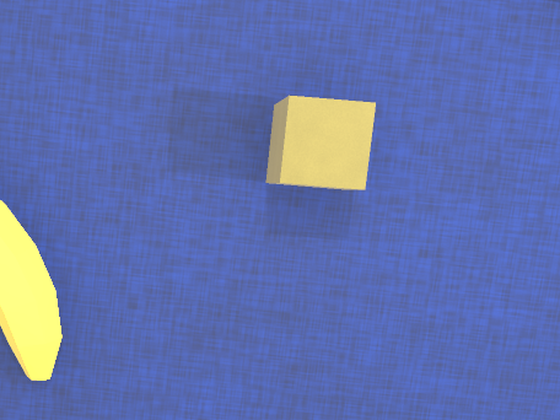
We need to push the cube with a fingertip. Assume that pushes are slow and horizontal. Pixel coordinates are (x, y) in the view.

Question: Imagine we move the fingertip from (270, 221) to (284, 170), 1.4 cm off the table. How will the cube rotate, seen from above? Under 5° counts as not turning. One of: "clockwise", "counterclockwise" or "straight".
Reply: clockwise
